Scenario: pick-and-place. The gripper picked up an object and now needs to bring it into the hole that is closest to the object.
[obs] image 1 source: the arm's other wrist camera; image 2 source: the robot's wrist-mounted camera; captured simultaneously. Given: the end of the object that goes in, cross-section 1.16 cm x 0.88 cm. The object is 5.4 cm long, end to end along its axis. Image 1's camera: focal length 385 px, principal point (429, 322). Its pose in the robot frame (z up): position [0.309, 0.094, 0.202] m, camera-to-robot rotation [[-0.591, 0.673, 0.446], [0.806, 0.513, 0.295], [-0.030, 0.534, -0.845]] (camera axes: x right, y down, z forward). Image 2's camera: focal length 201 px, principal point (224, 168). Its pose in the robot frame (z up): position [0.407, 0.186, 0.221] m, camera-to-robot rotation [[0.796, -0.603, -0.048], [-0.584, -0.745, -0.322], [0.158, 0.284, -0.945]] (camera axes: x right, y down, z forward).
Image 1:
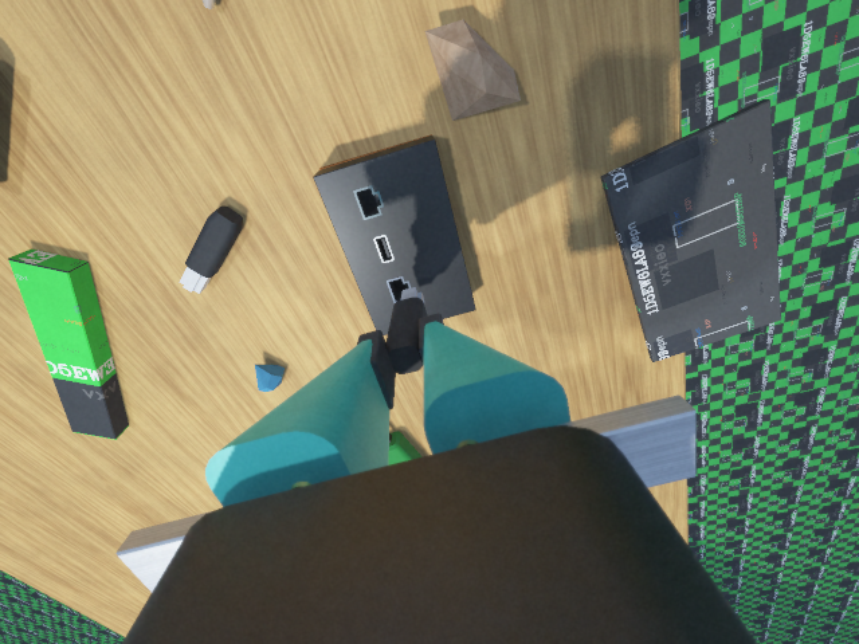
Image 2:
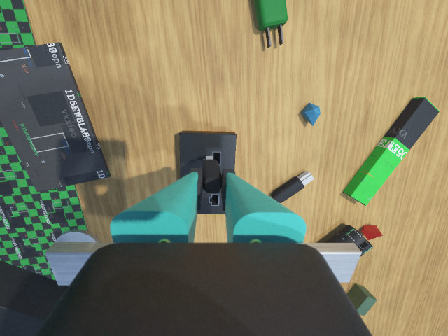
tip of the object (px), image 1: (412, 298)
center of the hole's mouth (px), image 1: (398, 290)
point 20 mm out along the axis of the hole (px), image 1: (398, 308)
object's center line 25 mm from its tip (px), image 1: (409, 323)
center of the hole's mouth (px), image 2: (216, 158)
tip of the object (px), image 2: (209, 161)
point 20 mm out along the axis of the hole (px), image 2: (216, 163)
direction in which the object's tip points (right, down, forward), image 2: [-0.12, -0.34, 0.93]
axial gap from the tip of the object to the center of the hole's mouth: 14.5 mm
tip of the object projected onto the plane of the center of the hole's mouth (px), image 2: (209, 158)
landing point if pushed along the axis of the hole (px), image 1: (411, 286)

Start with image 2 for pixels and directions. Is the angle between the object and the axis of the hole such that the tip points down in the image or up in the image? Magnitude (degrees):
4° up

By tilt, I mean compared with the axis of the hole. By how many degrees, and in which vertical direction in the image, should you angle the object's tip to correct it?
4° down

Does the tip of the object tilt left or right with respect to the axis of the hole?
left

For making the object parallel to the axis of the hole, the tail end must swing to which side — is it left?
yes

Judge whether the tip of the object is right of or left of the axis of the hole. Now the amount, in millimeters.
7.1 mm left
